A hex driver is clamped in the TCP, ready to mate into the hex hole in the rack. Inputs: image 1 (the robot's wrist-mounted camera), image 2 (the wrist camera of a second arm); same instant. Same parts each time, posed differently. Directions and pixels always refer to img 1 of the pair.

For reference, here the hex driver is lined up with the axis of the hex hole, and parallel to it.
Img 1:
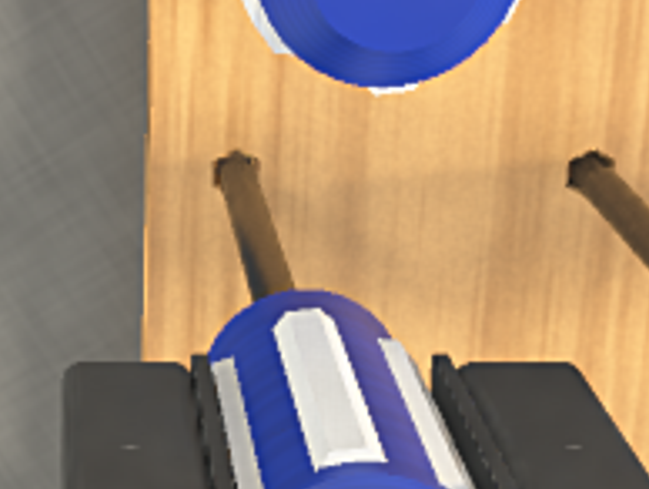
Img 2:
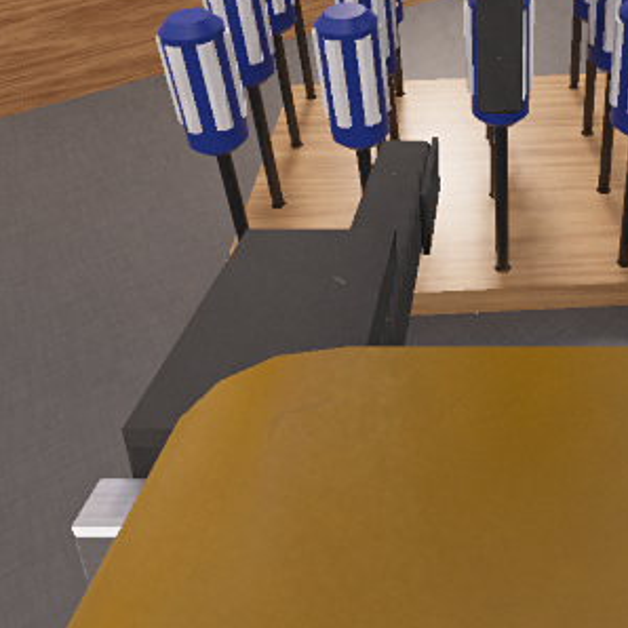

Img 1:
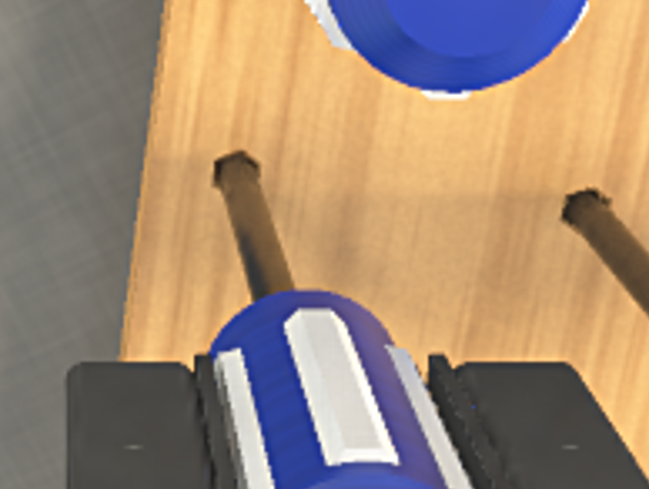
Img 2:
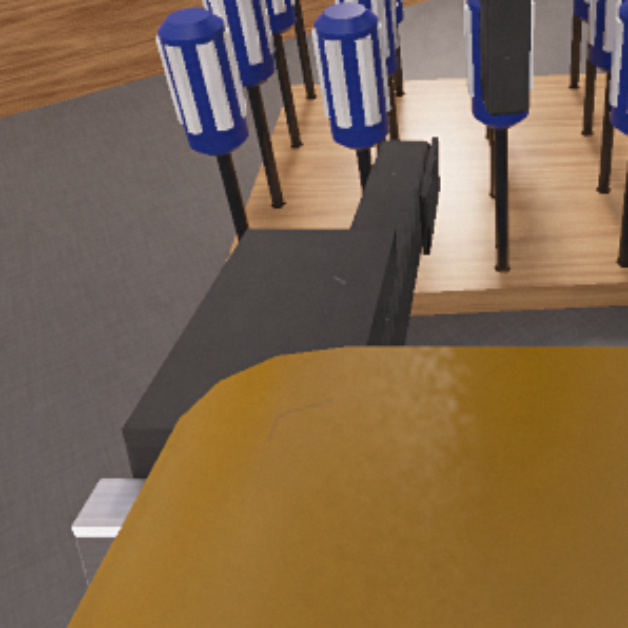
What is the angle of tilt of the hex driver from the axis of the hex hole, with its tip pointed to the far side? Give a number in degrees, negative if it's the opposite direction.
0

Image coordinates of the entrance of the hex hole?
(236, 174)

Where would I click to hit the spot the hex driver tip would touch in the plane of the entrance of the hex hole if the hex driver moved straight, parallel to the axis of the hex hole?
(236, 174)

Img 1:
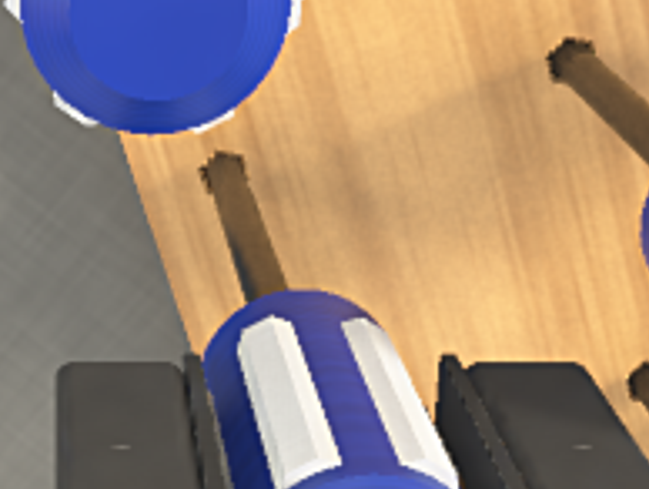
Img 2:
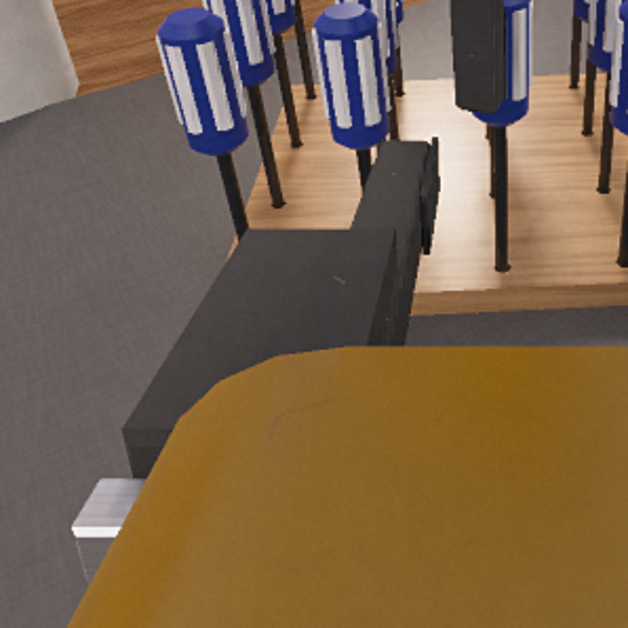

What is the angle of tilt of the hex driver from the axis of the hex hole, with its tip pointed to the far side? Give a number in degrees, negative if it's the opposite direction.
0

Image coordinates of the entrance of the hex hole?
(224, 174)

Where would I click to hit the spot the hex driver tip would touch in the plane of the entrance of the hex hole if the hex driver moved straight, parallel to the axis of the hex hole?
(225, 173)
